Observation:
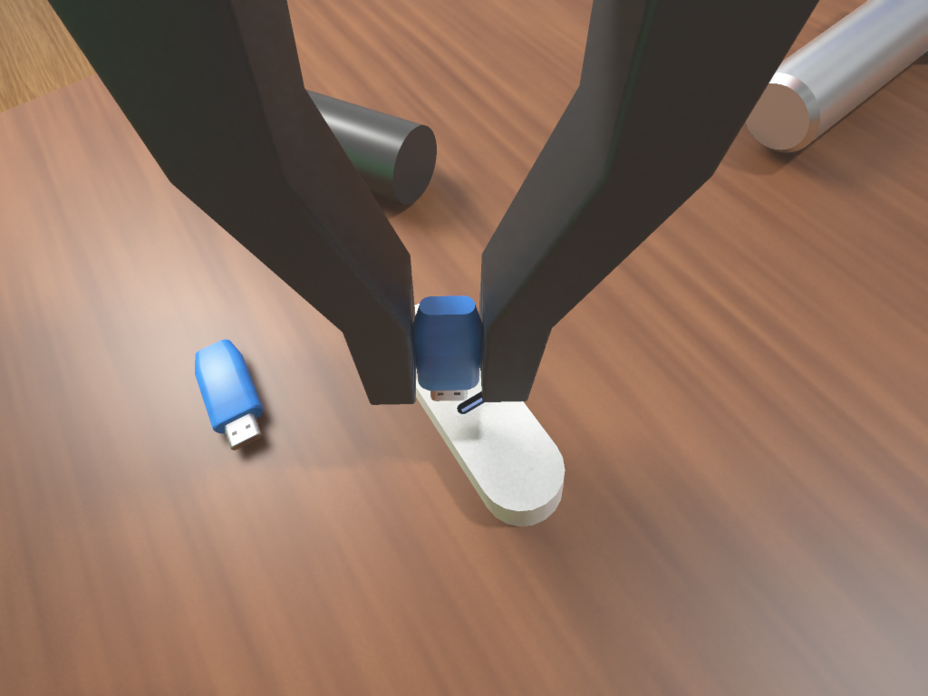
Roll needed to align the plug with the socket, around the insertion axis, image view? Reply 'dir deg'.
ccw 29
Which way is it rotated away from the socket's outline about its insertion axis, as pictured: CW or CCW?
CW
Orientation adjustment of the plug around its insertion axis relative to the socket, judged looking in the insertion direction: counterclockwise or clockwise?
counterclockwise
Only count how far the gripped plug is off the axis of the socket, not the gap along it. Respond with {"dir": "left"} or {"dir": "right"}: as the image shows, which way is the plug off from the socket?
{"dir": "left"}
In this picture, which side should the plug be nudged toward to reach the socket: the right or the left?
It should be nudged toward the right.
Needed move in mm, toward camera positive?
-0.8 mm
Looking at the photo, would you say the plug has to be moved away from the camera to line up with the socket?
Yes
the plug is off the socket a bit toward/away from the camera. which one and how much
toward, 0.8 mm
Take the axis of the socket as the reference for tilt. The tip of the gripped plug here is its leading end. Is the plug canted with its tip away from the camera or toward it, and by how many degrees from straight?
Tip toward the camera, 2°
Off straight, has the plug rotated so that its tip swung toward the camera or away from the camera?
Toward the camera
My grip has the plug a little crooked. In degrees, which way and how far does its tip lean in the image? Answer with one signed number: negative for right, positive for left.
7°
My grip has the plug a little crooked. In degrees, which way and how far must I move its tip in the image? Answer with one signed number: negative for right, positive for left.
-7°
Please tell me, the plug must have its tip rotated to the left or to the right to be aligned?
To the right.
